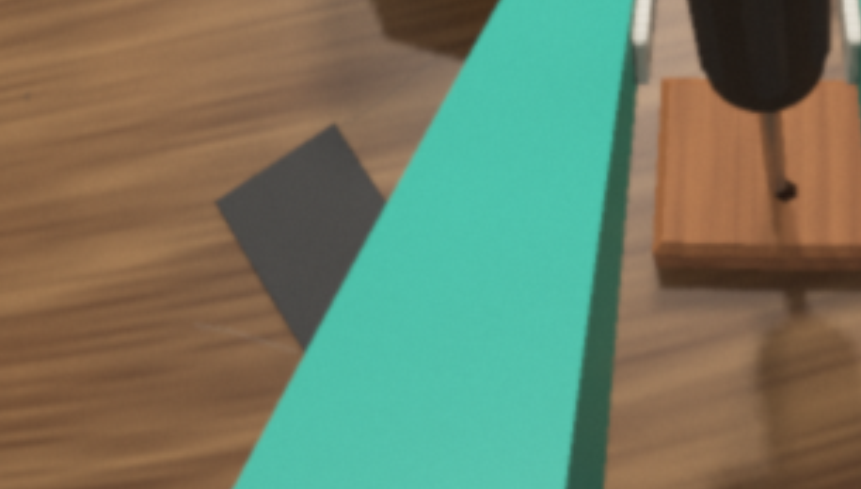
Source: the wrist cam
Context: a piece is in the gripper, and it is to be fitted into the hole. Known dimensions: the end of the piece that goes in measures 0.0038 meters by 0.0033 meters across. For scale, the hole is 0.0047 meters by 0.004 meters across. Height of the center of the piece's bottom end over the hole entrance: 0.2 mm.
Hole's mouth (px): (785, 190)
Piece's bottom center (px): (777, 184)
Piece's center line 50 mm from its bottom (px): (764, 63)
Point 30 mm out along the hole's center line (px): (790, 129)
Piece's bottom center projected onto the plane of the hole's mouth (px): (777, 184)
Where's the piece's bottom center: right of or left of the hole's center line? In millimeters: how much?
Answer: Left, 1.6 mm
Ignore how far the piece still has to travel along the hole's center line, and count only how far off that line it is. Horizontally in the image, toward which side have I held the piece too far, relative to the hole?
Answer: The left.
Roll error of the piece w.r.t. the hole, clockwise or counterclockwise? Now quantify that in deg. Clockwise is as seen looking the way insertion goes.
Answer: Can't tell exactly from this view: somewhere between 7° clockwise and 26° counterclockwise. A closer look or another angle would help.
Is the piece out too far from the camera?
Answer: Yes
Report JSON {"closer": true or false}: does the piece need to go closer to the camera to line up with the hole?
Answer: {"closer": true}
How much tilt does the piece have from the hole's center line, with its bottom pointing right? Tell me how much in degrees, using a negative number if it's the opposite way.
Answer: 3
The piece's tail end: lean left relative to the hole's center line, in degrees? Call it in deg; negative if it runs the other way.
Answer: 3
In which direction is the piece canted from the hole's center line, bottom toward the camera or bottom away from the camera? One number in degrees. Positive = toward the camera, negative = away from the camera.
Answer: 1
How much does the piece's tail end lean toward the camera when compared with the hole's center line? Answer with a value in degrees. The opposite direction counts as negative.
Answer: -1
